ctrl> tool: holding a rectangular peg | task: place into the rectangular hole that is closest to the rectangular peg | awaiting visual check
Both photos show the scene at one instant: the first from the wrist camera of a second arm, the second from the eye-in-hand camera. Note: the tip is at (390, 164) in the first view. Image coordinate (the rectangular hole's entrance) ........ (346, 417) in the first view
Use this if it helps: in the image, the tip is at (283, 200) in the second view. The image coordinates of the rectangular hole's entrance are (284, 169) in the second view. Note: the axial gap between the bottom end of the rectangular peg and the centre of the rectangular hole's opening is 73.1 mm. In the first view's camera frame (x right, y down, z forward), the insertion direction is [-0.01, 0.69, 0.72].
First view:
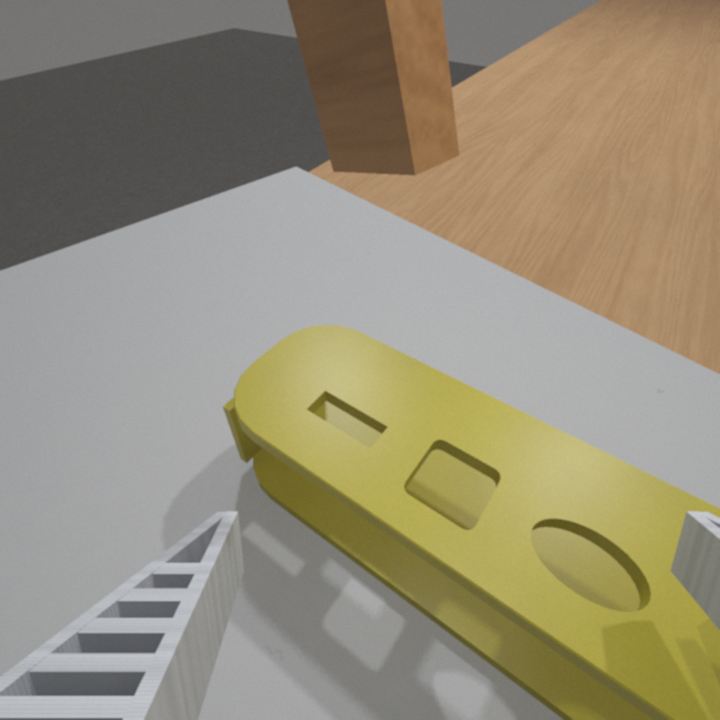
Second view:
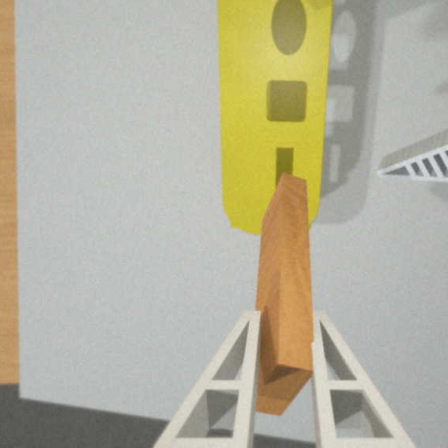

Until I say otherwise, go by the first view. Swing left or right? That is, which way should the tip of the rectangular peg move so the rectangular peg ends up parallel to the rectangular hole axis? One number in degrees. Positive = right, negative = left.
-15
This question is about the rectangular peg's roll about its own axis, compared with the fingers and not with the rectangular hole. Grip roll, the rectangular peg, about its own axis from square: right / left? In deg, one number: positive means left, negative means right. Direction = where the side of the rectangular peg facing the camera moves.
20
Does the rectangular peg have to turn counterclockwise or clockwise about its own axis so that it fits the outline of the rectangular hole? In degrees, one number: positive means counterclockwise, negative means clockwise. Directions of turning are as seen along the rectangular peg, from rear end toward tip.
18
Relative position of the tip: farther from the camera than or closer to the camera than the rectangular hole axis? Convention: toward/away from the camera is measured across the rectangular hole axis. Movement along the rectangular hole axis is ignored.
Closer
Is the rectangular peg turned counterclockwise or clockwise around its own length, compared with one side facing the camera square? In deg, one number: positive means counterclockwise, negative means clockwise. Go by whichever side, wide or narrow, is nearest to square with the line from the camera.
36
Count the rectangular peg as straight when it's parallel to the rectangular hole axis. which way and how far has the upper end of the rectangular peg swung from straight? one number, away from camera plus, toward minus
+11°
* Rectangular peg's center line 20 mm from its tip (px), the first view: (359, 9)
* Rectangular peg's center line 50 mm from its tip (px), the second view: (281, 318)
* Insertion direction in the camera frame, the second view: [-0.01, -0.38, 0.93]
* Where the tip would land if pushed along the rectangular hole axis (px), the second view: (282, 152)
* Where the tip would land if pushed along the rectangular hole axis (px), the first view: (374, 429)
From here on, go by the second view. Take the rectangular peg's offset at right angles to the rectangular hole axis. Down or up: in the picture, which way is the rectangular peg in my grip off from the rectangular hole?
up
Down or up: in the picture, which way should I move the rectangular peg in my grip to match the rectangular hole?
down
